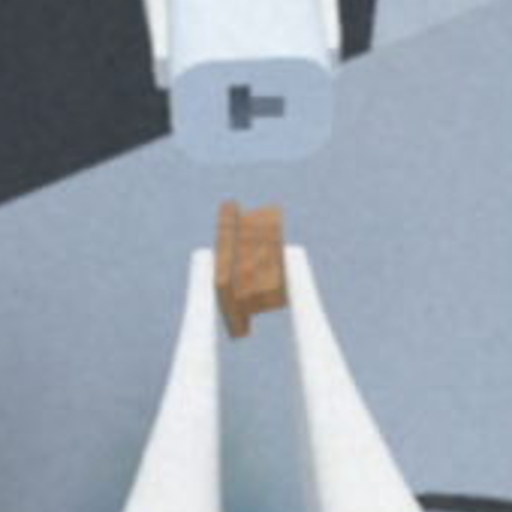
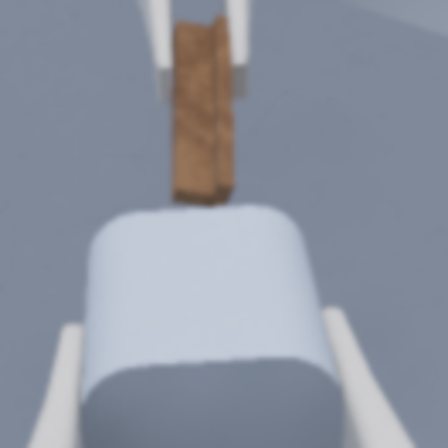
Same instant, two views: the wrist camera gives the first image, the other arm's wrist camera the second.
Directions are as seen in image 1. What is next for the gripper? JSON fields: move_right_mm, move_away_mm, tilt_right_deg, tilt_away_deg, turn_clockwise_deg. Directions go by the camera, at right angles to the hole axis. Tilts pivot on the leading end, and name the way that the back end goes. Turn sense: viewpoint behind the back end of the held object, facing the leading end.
{"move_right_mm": 2.5, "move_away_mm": -1.2, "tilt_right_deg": 2, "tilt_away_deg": 25, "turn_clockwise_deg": 15}
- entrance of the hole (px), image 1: (257, 109)
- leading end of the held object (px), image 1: (253, 220)
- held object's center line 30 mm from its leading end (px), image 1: (252, 286)
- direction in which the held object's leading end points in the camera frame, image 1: [0.02, -0.38, 0.92]
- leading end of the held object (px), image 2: (200, 200)
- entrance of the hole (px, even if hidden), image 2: (191, 281)
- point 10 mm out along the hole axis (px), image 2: (188, 246)
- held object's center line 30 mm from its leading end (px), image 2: (199, 58)
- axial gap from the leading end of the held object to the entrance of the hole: 27.1 mm
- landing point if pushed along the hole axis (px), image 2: (210, 288)
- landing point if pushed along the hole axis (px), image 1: (243, 116)

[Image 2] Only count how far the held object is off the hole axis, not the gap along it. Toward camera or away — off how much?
1.4 mm away from the camera.

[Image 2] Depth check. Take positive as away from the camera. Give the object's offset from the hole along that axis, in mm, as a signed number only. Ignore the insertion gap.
+1.4
